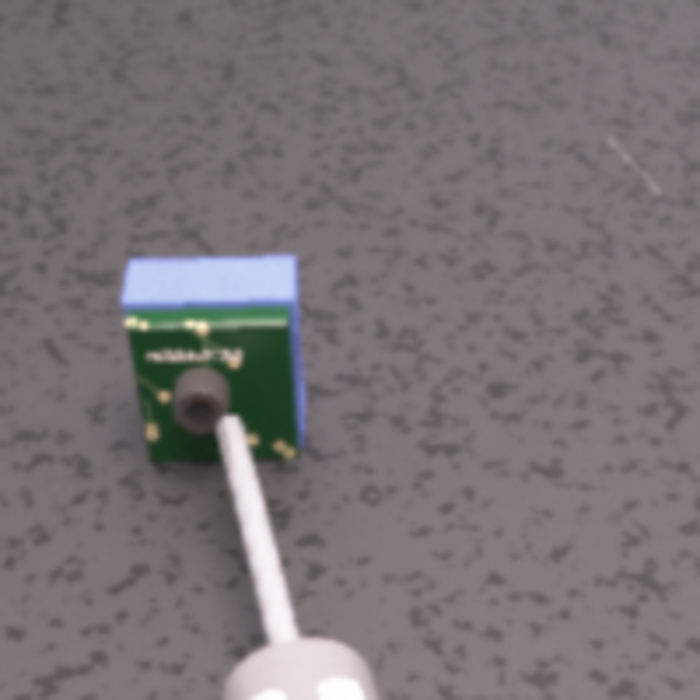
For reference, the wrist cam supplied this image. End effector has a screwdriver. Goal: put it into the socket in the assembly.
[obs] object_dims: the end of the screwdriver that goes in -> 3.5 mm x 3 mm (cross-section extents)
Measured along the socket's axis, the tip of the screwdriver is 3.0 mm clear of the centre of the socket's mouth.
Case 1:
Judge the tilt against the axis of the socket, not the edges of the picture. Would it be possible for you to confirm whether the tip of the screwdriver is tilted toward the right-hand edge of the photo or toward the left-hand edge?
It is tilted toward the left-hand edge.
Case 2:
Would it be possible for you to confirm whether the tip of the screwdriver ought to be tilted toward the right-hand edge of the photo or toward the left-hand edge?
It ought to be tilted toward the right-hand edge.
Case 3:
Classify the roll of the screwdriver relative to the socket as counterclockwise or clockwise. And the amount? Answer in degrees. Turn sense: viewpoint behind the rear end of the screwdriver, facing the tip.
Can't tell exactly from this view: somewhere between 22° clockwise and 15° counterclockwise. I'd look again from closer, or from another side.
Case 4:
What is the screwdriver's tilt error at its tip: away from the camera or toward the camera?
The tip is off by 2° away from the camera.
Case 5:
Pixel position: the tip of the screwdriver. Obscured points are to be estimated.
(229,425)
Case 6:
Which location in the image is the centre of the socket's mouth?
(200,413)
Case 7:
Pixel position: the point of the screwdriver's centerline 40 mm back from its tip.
(280,628)
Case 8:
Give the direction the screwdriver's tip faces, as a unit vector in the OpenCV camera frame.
[-0.23, -0.70, 0.67]
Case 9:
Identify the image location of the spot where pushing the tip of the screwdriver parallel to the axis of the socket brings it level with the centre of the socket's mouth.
(230,412)
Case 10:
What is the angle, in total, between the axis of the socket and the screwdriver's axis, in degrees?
10°
